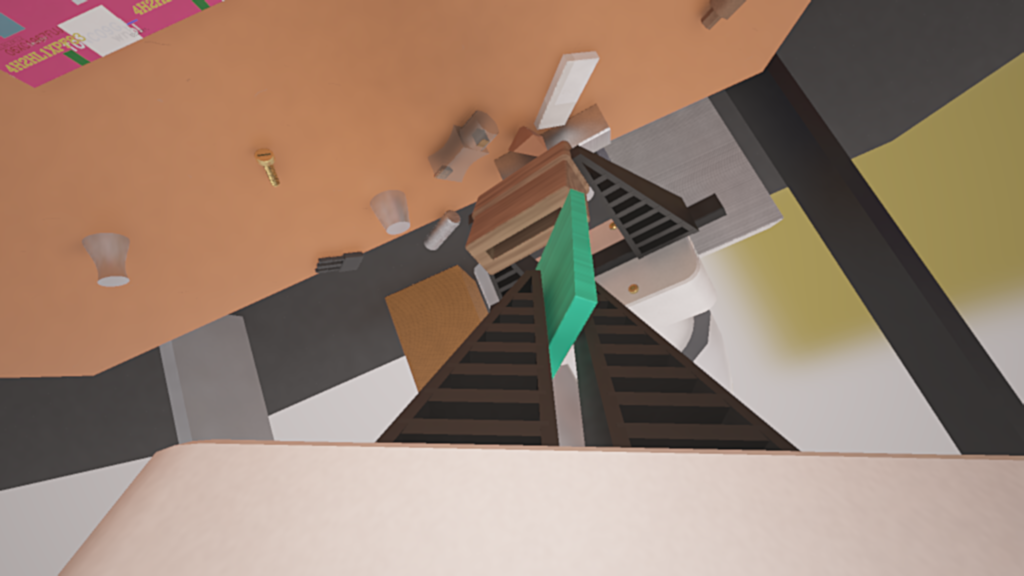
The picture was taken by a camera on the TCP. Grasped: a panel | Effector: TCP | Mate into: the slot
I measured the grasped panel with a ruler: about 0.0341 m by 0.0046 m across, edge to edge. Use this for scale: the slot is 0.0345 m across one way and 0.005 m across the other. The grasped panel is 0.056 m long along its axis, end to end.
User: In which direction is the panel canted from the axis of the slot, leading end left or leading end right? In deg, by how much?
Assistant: Right, 1°
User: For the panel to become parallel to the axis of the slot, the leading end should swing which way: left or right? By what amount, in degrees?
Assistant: Left, 1°
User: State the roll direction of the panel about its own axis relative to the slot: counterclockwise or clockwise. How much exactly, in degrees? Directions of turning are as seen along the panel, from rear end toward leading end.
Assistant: Counterclockwise, 36°
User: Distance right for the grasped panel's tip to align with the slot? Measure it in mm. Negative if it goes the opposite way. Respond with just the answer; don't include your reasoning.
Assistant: -11
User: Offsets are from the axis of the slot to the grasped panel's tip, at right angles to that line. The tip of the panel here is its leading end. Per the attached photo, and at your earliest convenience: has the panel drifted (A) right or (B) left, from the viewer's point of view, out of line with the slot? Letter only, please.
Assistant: A
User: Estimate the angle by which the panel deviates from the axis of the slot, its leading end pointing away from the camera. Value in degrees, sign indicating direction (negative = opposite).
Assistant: 4
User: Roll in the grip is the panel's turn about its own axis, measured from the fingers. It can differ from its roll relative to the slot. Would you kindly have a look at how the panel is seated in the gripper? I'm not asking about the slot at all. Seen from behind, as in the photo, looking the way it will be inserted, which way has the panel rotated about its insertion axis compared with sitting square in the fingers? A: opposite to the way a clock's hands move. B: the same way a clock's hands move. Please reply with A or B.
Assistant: B
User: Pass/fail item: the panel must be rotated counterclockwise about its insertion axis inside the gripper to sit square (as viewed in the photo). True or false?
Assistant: True
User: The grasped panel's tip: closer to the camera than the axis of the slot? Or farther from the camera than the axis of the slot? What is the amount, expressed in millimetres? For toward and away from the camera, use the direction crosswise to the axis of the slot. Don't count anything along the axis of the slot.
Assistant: Closer, 8 mm
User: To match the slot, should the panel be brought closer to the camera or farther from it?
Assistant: Farther
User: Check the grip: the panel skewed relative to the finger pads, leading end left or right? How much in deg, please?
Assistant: Right, 5°
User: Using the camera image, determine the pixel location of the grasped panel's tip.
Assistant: (557, 236)
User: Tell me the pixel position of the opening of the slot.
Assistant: (524, 235)
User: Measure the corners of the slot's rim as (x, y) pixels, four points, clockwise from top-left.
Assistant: (485, 251), (560, 207), (568, 217), (492, 260)
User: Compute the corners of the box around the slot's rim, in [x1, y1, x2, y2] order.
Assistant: [485, 207, 568, 260]
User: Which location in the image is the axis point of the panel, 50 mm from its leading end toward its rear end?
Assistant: (555, 338)
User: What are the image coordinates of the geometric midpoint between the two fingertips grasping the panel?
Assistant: (554, 280)
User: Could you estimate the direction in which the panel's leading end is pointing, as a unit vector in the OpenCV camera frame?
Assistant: [0.10, -0.58, 0.81]
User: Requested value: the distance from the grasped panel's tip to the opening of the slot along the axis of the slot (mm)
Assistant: 12 mm
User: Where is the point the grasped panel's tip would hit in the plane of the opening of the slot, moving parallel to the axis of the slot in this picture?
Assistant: (557, 218)
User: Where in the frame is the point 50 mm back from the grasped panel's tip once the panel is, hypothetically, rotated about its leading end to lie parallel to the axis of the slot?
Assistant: (556, 348)
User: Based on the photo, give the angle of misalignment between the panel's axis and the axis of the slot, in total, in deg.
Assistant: 4°
